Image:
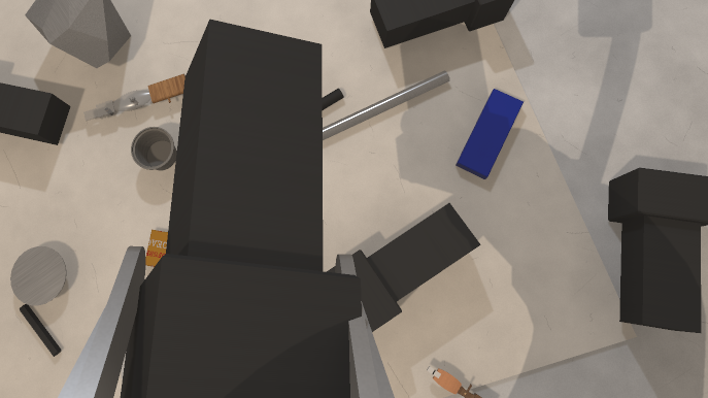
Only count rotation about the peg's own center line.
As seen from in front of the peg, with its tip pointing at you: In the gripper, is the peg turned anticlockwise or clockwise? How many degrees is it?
Anticlockwise, 17°
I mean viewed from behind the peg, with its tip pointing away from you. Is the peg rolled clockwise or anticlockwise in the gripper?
Clockwise
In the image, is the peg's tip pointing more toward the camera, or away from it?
Away
